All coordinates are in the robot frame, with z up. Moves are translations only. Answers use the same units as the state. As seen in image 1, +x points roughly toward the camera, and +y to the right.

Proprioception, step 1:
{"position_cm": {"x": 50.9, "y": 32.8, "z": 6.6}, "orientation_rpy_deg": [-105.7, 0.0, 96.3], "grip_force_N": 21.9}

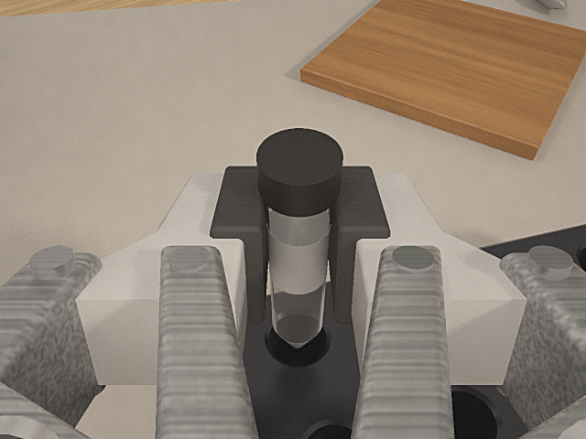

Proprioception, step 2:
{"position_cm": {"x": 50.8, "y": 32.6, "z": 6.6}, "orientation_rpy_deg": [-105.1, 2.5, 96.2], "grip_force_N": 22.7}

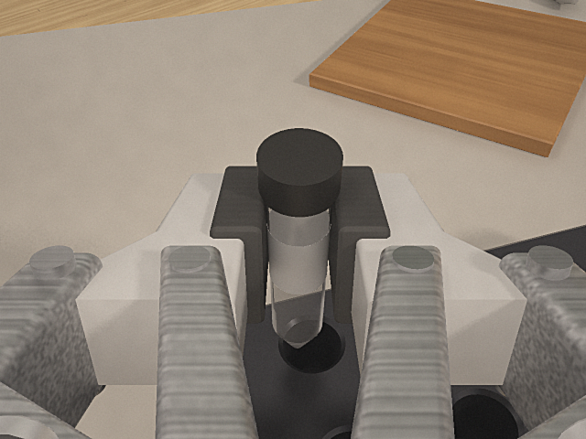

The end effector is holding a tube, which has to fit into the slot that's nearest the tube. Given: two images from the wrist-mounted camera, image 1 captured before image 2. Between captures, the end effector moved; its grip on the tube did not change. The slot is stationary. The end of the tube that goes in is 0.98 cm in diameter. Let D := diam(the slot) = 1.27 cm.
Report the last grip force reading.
22.7 N
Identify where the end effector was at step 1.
{"x": 50.9, "y": 32.8, "z": 6.6}
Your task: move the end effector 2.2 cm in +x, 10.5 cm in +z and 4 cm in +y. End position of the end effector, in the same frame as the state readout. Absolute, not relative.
{"x": 53.0, "y": 36.6, "z": 17.1}
